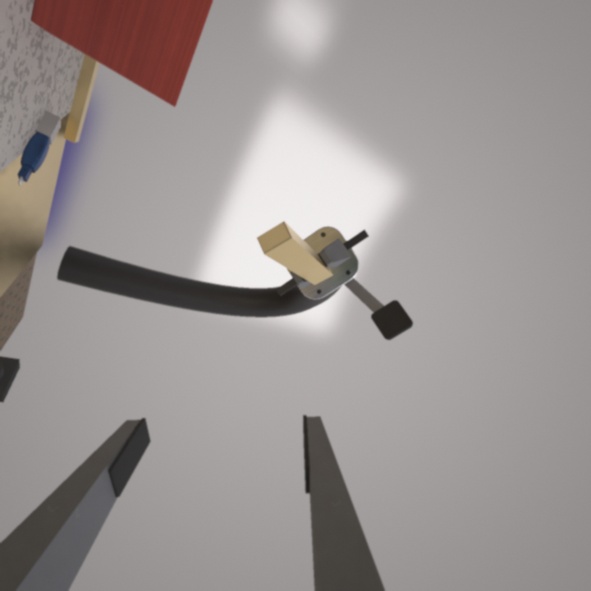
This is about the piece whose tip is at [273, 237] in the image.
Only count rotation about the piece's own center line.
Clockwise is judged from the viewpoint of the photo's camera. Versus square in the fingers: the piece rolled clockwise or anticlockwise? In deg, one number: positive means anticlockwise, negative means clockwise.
-5

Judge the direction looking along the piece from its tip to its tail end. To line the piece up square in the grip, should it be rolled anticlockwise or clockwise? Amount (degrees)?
Anticlockwise, 5°

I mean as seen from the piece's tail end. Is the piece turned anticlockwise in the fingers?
Yes

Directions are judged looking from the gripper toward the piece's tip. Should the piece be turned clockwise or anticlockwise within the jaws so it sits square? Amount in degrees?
Clockwise, 5°
